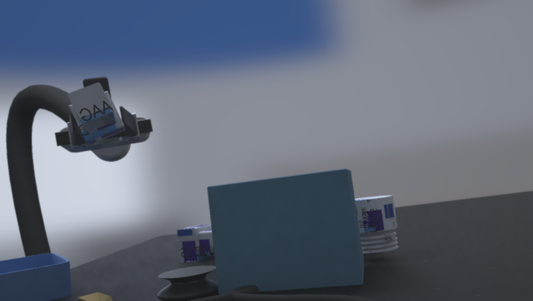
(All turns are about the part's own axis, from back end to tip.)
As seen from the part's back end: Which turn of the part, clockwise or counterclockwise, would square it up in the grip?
Counterclockwise
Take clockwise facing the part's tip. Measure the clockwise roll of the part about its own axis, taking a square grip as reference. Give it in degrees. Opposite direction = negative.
-15
